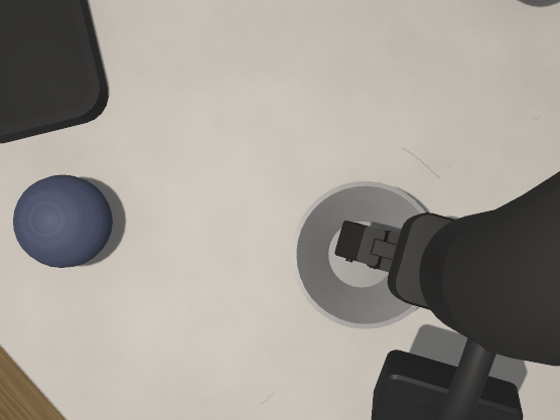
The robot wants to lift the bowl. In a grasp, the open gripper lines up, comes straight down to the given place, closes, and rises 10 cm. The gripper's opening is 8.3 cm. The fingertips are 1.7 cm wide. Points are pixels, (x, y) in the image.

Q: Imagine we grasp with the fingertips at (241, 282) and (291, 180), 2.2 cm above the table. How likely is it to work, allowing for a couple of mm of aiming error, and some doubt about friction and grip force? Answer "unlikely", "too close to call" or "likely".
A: unlikely
